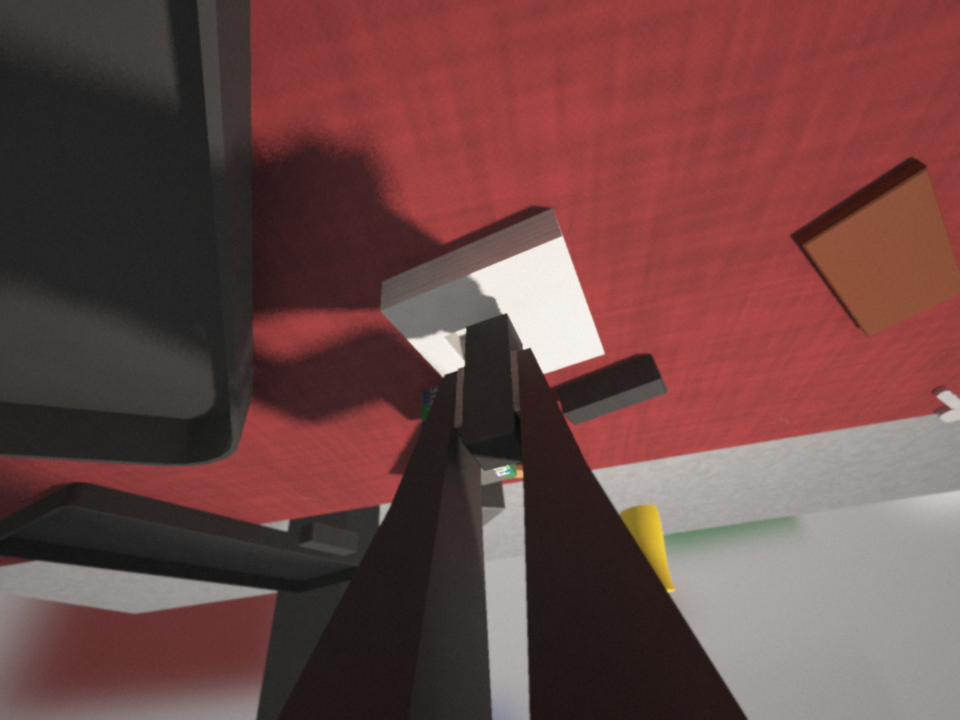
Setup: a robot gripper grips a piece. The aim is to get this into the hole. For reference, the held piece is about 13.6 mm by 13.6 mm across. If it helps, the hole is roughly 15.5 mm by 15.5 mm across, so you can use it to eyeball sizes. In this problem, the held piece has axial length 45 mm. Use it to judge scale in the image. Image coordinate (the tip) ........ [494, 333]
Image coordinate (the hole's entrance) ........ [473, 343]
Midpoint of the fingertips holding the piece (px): [496, 375]
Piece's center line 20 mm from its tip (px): [496, 379]
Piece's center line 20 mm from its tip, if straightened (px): [502, 386]
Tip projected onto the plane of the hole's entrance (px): [492, 318]
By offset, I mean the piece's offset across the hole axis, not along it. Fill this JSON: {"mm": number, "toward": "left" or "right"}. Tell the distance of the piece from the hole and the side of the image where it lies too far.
{"mm": 7.2, "toward": "right"}
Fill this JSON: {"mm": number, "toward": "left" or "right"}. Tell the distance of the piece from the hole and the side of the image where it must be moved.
{"mm": 7.2, "toward": "left"}
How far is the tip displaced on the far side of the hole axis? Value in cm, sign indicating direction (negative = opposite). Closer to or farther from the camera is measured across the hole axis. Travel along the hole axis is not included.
-1.15
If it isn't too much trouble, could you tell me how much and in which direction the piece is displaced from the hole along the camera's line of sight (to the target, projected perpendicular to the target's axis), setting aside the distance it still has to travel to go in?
11.5 mm toward the camera
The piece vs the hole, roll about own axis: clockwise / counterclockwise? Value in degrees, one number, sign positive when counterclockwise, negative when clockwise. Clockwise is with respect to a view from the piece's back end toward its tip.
-1
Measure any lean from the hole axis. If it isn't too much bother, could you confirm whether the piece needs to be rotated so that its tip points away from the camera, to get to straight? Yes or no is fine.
No
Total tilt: 11°
